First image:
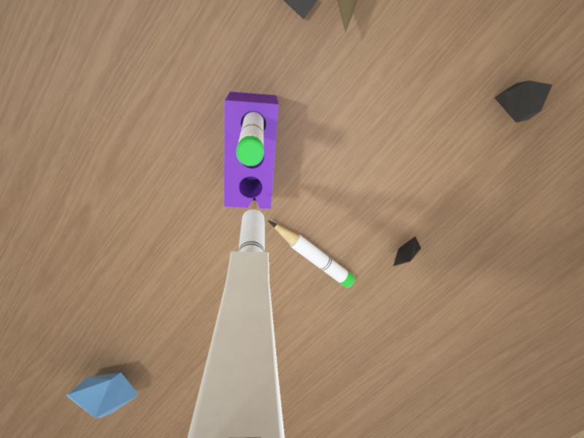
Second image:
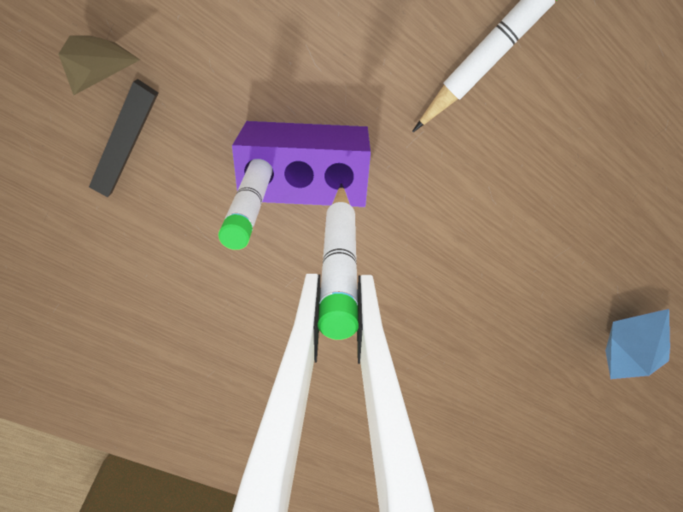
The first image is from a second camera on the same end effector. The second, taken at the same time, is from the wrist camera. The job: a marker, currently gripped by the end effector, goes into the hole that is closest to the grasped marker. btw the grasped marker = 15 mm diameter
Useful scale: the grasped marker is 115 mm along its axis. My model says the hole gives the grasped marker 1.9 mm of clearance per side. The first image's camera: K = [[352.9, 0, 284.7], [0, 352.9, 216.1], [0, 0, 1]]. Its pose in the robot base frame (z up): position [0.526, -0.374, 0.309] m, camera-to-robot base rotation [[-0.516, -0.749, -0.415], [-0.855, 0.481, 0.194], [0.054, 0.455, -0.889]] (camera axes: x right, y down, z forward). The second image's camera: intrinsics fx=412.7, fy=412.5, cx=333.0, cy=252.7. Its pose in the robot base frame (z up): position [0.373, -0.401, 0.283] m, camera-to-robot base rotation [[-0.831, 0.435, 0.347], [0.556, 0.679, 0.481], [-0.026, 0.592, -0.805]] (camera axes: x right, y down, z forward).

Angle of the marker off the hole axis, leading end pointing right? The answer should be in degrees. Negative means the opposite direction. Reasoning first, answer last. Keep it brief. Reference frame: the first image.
Leading end at (254, 198)
50 mm back along its center line: (252, 230)
If it were straight, that would be at (252, 230)
The difference has a component of 0.0 px left
At about 1.58 px/mm, that's 0.0 / 1.58 = 0.0 mm
Its back end leans asin(0.0 / 50) = 0° that way
Answer: 0
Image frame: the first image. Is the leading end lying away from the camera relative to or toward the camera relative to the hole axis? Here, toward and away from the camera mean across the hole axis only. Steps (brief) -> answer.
The first image: leading end at (254, 198), hole at (250, 187)
The second image: leading end at (341, 184), hole at (339, 176)
Let g be the gap along the axis, d the offset away from the first image's camera, and s the offset to the right in the first image
s ≈ 3.5 mm
In the first image it looks 8.0 mm out along the axis: 0.38 g + 0.92 d - 0.02 s = 8.0
In the second image it looks 4.6 mm out along the axis: 0.44 g + 0.03 d - 0.9 s = 4.6
Solving: g = 17.5 mm, d = 1.5 mm
Answer: away
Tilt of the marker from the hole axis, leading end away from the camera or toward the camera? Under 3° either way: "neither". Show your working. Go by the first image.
Leading end at (254, 198)
50 mm back along its center line: (252, 230)
If it were straight, that would be at (252, 230)
The difference has a component of 0.0 px toward the camera
At about 1.37 px/mm, that's 0.0 / 1.37 = 0.0 mm
Its back end leans asin(0.0 / 50) = 0° that way
Answer: neither
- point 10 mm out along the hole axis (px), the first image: (250, 192)
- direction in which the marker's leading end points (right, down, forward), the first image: [-0.05, -0.45, 0.89]
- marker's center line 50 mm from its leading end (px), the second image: (340, 230)
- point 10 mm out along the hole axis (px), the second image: (338, 183)
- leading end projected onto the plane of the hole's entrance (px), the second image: (341, 171)
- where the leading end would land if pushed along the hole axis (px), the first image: (255, 189)
